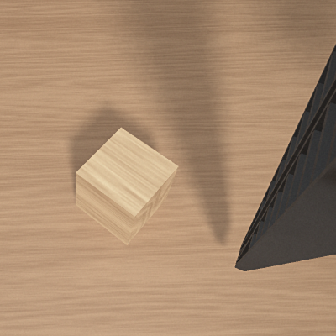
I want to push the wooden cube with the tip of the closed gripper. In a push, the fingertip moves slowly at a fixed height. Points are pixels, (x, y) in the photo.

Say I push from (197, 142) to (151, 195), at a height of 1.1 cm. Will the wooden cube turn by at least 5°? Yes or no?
Yes
